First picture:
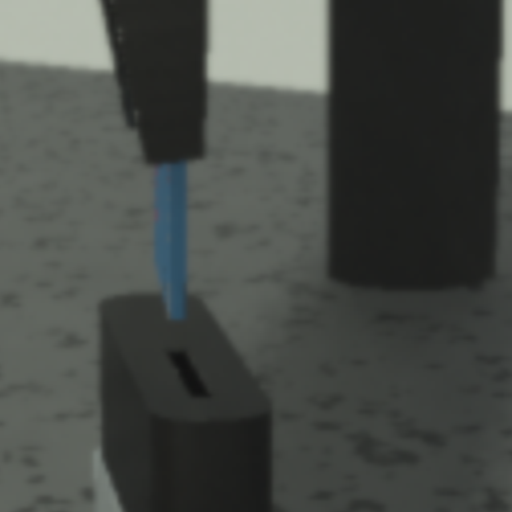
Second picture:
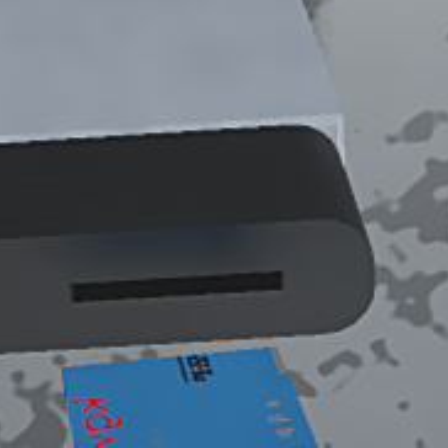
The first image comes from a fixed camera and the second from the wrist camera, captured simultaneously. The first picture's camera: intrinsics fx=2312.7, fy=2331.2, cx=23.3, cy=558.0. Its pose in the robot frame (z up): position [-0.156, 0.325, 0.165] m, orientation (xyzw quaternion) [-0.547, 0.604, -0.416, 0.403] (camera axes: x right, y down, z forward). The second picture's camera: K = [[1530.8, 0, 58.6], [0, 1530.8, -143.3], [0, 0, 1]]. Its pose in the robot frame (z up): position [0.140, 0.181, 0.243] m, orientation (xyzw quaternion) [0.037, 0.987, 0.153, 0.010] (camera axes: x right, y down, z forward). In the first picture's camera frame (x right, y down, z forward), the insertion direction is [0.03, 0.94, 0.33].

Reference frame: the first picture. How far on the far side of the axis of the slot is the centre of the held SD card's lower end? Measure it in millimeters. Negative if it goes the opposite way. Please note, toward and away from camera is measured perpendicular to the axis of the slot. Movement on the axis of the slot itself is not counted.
1.3

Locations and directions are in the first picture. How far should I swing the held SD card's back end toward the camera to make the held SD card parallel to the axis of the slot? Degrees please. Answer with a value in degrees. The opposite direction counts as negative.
-7
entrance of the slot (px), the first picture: [189, 372]
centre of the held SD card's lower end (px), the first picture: [169, 288]
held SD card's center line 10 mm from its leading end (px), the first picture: [169, 213]
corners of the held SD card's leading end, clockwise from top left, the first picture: [153, 258], [169, 257], [186, 320], [169, 320]
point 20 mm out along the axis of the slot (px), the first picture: [187, 219]
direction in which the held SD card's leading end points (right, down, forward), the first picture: [0.02, 0.90, 0.44]
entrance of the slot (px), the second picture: [177, 288]
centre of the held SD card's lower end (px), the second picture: [169, 363]
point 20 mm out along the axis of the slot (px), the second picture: [189, 398]
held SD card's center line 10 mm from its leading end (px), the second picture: [187, 422]
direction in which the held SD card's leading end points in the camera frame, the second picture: [-0.11, -0.29, 0.95]
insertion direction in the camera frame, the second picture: [0.01, -0.30, 0.95]
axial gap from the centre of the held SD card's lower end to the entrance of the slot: 10.9 mm
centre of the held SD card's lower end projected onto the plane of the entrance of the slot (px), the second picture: [164, 306]
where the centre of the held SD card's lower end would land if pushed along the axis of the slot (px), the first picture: [170, 370]
